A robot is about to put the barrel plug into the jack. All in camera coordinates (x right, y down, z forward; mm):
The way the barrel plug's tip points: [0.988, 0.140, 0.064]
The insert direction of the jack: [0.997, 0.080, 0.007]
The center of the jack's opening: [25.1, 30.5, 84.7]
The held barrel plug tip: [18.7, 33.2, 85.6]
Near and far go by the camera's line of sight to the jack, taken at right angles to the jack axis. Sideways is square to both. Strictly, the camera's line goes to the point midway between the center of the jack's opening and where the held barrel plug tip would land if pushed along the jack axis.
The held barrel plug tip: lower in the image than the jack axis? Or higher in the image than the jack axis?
Lower

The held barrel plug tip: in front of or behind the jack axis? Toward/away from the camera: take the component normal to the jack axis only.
Behind

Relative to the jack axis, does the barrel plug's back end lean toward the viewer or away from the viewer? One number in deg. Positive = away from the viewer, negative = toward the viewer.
-4

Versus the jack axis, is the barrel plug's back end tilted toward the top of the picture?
Yes
